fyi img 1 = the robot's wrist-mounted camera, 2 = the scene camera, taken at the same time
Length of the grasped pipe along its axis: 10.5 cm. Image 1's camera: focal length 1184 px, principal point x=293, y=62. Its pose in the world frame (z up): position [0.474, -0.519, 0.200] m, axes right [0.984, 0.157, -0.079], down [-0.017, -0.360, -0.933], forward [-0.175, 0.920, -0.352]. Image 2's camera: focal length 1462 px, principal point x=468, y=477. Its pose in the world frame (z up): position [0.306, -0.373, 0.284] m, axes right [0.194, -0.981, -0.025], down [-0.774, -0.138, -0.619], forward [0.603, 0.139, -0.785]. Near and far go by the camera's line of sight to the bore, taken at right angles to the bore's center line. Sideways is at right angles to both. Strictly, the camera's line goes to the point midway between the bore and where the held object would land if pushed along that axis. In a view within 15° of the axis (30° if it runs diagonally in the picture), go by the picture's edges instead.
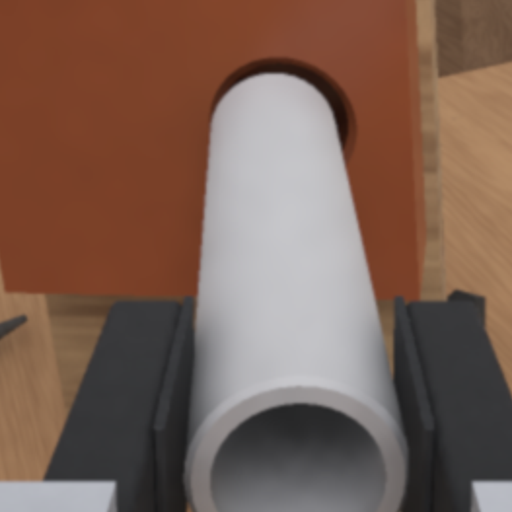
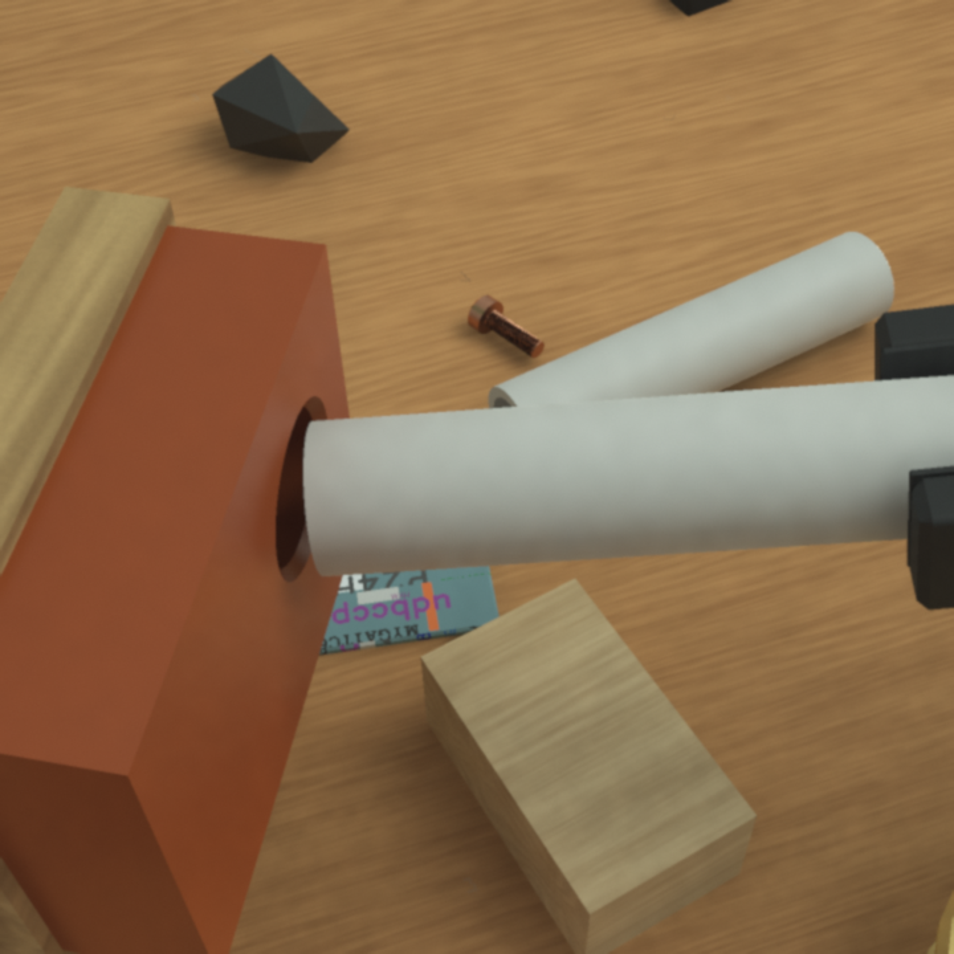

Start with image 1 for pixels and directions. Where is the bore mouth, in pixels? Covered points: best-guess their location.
x=282, y=127
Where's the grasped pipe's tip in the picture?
x=273, y=133
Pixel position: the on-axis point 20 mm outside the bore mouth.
x=263, y=174
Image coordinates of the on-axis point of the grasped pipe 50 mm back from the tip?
x=281, y=248
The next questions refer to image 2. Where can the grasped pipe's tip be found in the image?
x=318, y=498
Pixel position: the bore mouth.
x=303, y=489
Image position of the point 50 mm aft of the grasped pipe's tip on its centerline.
x=653, y=476
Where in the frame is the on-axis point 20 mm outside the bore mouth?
x=433, y=507
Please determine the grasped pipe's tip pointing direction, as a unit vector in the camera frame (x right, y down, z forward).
[-1.00, 0.07, 0.07]
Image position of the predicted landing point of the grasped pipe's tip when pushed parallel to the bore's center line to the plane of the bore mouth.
x=301, y=496
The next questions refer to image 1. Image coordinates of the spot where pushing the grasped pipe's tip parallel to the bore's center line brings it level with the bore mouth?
x=275, y=127
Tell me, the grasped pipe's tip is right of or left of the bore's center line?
Left
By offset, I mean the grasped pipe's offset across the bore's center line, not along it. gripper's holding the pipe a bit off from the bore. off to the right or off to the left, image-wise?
to the left
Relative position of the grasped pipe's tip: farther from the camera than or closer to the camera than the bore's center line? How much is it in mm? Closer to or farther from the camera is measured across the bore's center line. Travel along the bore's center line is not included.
Farther, 0.6 mm
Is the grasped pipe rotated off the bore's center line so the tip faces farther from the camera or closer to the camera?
Farther
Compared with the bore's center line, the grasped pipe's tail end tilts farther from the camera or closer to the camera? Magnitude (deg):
Closer, 9°
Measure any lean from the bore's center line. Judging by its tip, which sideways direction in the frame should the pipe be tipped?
Right
